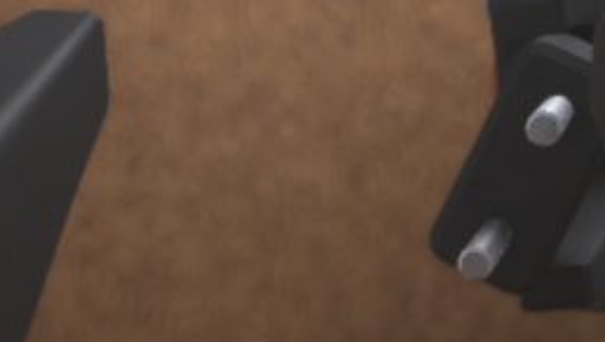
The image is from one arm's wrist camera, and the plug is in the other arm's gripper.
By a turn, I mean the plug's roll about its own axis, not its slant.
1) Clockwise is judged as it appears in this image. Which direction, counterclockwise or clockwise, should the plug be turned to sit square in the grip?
counterclockwise
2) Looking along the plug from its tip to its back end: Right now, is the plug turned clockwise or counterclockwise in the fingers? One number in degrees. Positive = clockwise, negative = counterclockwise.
32
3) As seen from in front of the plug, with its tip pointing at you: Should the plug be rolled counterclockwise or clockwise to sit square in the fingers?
counterclockwise
